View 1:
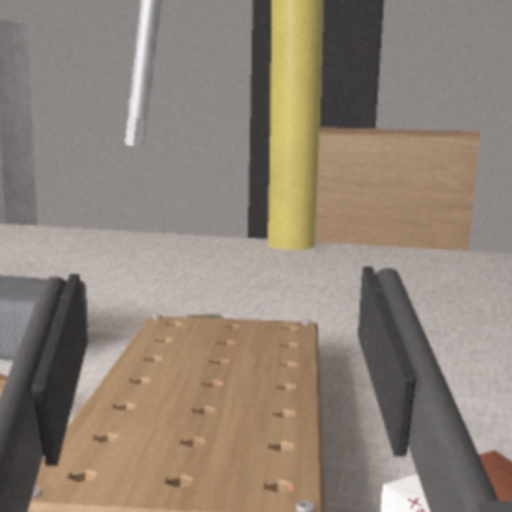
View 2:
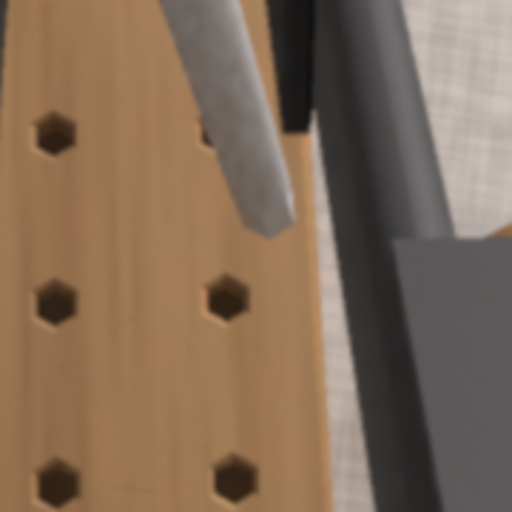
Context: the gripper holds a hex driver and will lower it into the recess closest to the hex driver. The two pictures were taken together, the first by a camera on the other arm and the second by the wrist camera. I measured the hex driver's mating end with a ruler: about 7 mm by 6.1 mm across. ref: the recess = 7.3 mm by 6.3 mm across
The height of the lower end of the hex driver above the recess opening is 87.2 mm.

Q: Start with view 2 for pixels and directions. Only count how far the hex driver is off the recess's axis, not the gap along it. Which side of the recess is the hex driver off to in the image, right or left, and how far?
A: Right, 2.1 mm
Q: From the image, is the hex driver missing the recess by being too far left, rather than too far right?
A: No
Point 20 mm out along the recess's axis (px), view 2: (230, 272)
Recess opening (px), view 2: (226, 299)
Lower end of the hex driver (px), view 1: (134, 145)
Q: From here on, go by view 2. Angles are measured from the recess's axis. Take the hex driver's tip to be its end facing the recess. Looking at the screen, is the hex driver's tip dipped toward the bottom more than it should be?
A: Yes
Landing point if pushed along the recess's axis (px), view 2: (239, 348)
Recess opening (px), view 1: (139, 380)
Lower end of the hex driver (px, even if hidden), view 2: (268, 212)
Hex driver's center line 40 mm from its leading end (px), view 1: (148, 28)
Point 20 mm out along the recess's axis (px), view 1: (138, 330)
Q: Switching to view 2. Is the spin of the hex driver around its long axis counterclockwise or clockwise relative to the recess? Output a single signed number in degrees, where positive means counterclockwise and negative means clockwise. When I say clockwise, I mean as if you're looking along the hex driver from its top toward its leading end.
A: 0
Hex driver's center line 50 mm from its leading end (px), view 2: (214, 50)
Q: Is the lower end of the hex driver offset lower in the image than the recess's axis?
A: Yes
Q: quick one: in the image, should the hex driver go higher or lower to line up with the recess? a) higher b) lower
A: a
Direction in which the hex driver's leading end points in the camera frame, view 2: [0.16, 0.45, 0.88]
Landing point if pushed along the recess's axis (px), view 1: (138, 373)
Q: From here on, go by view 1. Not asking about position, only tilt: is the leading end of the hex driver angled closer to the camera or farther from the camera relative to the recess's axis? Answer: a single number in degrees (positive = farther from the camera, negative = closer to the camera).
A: 6
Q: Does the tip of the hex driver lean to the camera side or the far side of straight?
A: It leans to the far side, by 6°.
